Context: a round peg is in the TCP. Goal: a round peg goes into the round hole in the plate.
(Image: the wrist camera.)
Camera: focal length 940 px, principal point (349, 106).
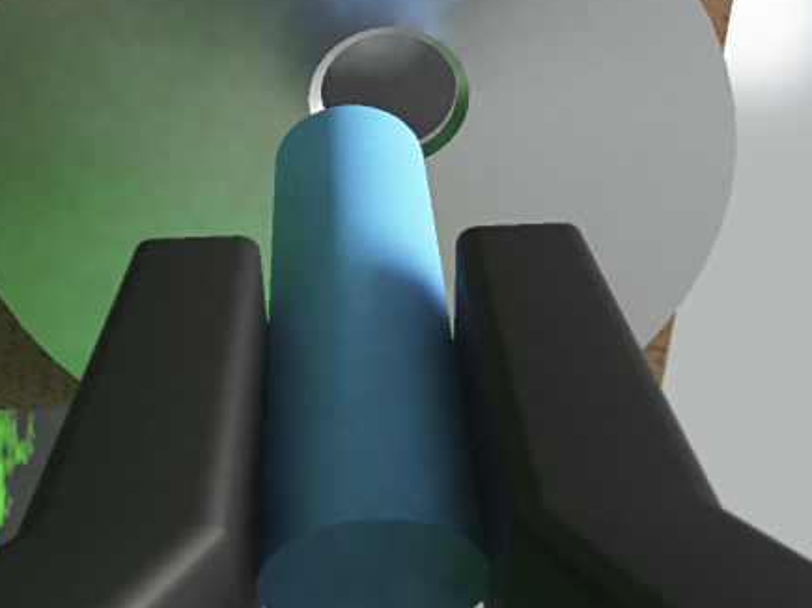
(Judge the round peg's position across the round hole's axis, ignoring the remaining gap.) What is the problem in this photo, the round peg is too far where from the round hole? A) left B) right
A
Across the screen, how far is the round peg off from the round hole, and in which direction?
4.7 mm to the left
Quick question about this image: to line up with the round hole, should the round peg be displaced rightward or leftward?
It should be displaced rightward.
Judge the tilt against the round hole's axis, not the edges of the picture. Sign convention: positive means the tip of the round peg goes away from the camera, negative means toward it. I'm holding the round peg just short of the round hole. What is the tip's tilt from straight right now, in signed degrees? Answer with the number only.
-4.9
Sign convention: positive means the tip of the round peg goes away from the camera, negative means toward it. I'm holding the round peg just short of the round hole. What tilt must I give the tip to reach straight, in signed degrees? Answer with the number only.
4.9
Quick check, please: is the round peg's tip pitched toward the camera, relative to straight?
Yes
